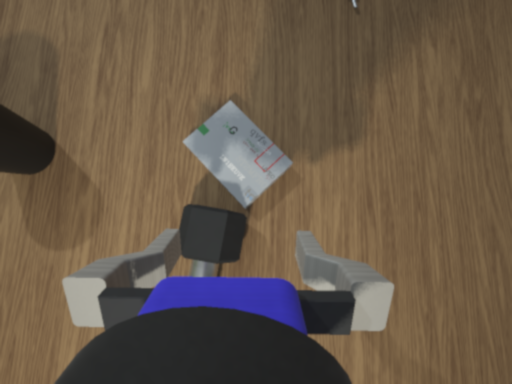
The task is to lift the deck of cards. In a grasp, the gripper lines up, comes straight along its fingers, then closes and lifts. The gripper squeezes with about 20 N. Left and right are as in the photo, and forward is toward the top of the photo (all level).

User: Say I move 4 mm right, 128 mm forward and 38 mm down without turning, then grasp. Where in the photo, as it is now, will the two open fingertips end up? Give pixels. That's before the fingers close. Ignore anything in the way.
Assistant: (206, 85) and (289, 86)

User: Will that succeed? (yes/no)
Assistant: no

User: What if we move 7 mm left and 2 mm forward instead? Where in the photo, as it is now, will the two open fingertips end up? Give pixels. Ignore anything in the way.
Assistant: (168, 238) and (284, 240)

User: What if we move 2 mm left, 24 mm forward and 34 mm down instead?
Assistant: (194, 207) and (285, 209)
